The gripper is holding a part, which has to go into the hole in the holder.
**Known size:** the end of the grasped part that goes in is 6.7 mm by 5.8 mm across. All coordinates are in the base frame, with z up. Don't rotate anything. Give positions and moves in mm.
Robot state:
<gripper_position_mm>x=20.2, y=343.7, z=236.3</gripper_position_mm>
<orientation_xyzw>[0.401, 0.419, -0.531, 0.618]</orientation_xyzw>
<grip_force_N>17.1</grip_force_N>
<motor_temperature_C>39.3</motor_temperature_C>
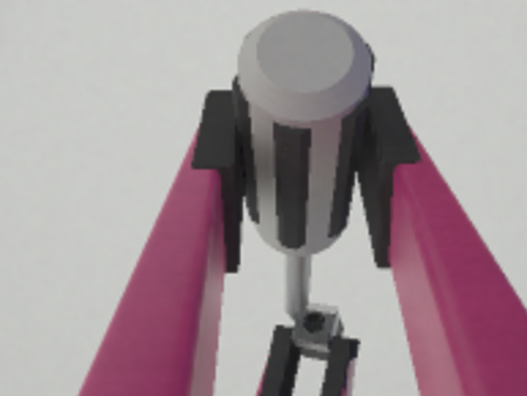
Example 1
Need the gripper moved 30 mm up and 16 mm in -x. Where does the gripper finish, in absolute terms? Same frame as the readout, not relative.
x=4.2, y=343.7, z=266.3
